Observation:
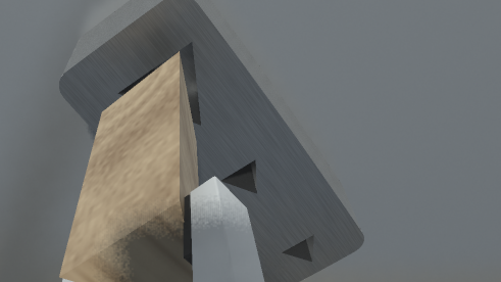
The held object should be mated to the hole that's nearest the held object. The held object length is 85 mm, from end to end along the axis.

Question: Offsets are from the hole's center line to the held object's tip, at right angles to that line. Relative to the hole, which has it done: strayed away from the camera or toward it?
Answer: toward
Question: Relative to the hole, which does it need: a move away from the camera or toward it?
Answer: away
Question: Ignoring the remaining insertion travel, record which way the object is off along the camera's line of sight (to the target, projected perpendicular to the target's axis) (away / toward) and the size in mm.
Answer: Toward, 6 mm
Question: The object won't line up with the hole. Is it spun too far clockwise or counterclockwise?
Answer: It's spun 4° too far counterclockwise.
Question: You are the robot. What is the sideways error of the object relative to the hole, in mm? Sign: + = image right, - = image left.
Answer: -4 mm
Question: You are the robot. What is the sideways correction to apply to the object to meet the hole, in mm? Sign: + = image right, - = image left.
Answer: +4 mm
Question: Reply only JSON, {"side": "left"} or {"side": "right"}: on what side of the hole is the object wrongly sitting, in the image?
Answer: {"side": "left"}
